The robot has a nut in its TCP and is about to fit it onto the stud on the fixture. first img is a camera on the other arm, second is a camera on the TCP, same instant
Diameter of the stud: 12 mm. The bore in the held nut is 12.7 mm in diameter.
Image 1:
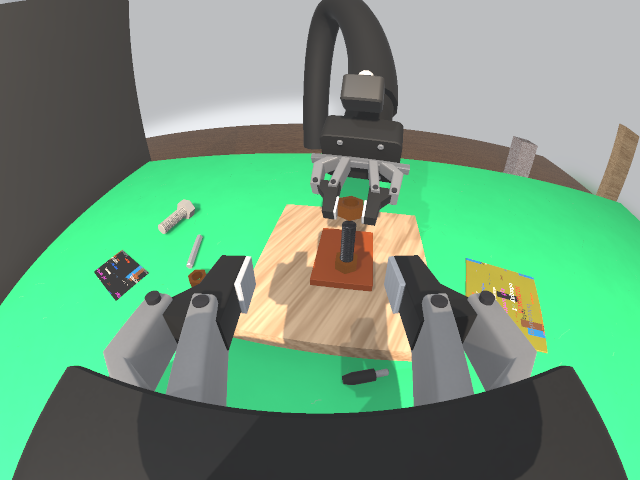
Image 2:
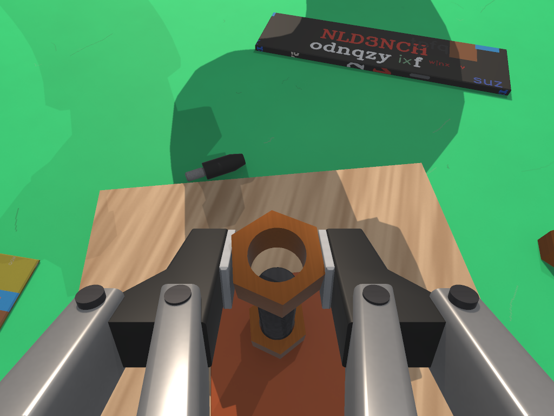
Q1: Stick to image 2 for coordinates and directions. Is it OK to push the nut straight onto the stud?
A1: Yes. It's lined up and straight, so guide it straight on.
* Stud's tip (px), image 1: (349, 224)
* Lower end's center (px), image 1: (350, 213)
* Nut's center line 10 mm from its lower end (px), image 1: (350, 202)
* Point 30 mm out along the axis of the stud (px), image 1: (351, 191)
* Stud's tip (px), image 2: (276, 287)
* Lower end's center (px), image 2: (276, 271)
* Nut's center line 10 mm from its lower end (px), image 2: (276, 254)
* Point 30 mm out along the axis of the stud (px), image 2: (276, 234)
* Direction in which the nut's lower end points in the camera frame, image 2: [0.00, 0.53, 0.85]
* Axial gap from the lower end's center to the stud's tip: 10 mm
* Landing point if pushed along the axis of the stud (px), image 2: (276, 285)
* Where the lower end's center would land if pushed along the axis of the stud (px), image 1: (349, 224)
